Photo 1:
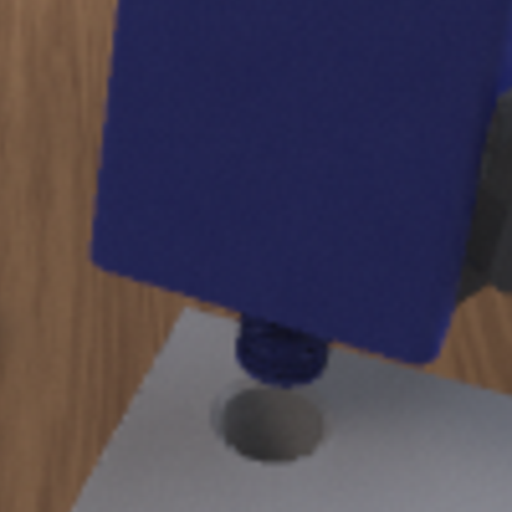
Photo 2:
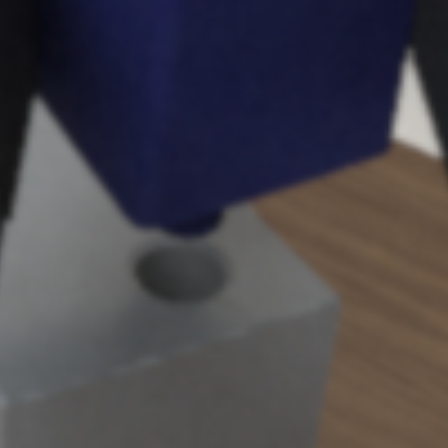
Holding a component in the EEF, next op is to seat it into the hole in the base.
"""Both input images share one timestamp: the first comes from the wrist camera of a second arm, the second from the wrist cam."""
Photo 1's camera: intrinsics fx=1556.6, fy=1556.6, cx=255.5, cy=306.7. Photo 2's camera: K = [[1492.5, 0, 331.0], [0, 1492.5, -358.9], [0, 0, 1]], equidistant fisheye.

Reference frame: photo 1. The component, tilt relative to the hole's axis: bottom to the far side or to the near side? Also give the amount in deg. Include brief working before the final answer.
Bottom at (280, 359)
20 mm back along its center line: (316, 161)
If it were straight, that would be at (299, 170)
The difference has a component of 12.3 px to the far side
At about 7.9 px/mm, that's 12.3 / 7.9 = 1.6 mm
Its back end leans asin(1.6 / 20) = 5° that way, so its bottom points to the near side
Answer: 5 deg to the near side

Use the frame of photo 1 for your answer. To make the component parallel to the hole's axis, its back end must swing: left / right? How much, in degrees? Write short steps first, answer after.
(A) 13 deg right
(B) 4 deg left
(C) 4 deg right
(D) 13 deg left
Bottom at (280, 359)
20 mm back along its center line: (316, 161)
If it were straight, that would be at (299, 170)
The difference has a component of 16.6 px right
At about 13.12 px/mm, that's 16.6 / 13.12 = 1.3 mm
Its back end leans asin(1.3 / 20) = 4° that way, so its bottom points left
Answer: B

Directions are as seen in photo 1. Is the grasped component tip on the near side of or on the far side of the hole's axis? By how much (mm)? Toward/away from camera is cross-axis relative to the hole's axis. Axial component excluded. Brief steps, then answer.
Photo 1: bottom at (280, 359), hole at (272, 417)
Photo 2: bottom at (184, 213), hole at (180, 268)
Let g be the gap along the axis, d the offset away from photo 1's camera, and s the offset to the right in photo 1
s ≈ 0.2 mm
In photo 1 it looks 4.9 mm out along the axis: 0.69 g + 0.72 d = 4.9
In photo 2 it looks 5.5 mm out along the axis: 0.77 g - 0.43 d - 0.47 s = 5.5
Solving: g = 7.2 mm, d = -0.1 mm
Answer: 0.1 mm to the near side
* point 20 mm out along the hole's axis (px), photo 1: (289, 242)
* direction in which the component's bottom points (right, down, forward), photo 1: [-0.13, 0.78, 0.61]
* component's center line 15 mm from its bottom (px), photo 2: (198, 97)
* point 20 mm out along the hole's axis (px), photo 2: (197, 107)
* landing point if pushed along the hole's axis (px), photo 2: (179, 268)
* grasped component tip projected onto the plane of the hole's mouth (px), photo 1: (274, 418)

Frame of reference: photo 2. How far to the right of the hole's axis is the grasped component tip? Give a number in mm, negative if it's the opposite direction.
-0.2

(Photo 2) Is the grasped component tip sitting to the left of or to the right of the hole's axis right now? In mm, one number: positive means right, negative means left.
-0.2
